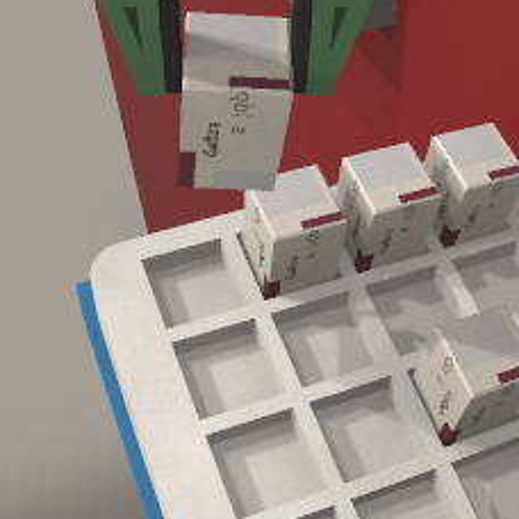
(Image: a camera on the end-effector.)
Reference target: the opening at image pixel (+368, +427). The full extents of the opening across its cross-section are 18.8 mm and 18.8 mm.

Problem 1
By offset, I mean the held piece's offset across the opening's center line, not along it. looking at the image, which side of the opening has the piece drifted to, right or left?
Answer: left

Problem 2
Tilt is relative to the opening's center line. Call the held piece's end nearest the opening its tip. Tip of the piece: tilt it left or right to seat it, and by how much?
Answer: Right by 4°

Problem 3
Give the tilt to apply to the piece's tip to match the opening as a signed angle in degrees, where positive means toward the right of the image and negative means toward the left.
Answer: +4°

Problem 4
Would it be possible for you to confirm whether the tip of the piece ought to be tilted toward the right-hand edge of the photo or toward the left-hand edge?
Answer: It ought to be tilted toward the right-hand edge.

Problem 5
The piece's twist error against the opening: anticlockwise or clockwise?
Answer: The twist error is clockwise.

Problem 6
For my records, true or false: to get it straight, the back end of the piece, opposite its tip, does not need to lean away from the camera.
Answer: False

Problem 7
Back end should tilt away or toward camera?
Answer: away

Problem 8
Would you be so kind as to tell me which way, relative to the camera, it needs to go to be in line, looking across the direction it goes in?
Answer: Toward the camera

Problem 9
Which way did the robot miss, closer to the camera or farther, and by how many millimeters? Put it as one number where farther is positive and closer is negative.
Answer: +24.9 mm
